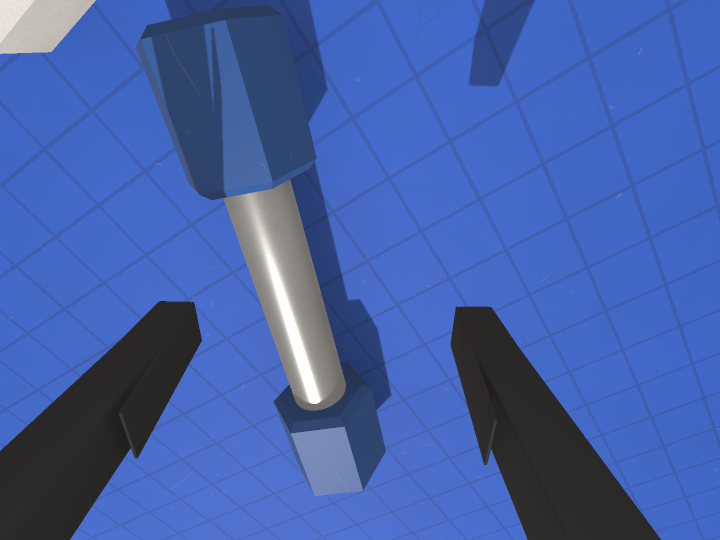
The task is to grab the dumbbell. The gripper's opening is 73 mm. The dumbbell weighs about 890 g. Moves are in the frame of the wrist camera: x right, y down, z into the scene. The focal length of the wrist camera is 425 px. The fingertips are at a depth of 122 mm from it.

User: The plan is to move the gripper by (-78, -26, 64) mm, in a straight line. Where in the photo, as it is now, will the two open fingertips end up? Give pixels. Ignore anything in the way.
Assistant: (75, 244) and (242, 247)

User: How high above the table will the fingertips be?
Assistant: -3 mm

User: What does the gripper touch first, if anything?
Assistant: The dumbbell
